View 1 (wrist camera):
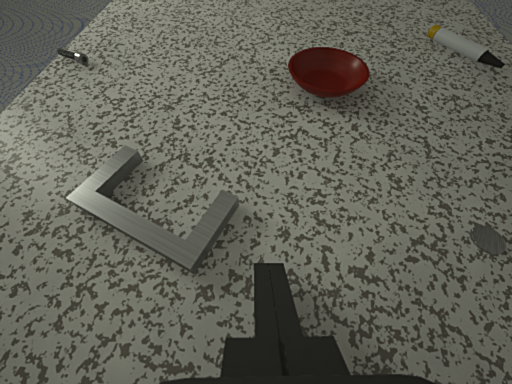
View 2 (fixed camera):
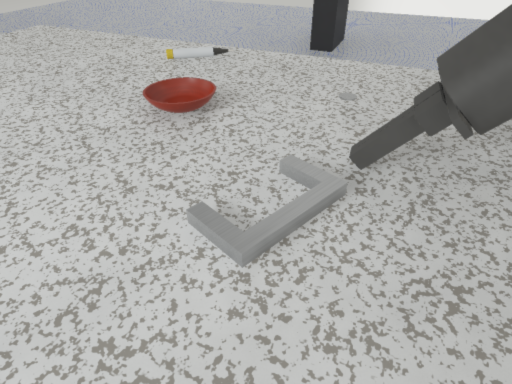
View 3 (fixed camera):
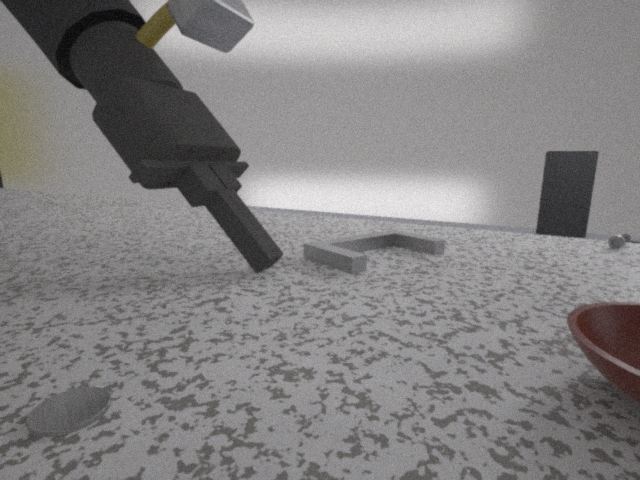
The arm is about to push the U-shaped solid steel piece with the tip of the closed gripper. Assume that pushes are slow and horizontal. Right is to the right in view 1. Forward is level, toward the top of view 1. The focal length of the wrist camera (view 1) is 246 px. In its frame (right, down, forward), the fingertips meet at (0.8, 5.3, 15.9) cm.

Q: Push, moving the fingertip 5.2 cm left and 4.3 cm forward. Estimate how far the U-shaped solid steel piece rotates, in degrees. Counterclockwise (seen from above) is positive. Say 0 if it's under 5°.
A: 9

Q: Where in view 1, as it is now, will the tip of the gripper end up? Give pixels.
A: (195, 215)

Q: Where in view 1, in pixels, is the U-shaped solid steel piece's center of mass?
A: (146, 211)

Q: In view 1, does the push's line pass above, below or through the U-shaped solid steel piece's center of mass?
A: Above it

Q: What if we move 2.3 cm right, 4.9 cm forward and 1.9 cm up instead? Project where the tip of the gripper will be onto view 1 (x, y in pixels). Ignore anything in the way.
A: (301, 194)

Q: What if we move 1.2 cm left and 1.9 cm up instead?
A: (249, 265)

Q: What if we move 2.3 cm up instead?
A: (270, 263)
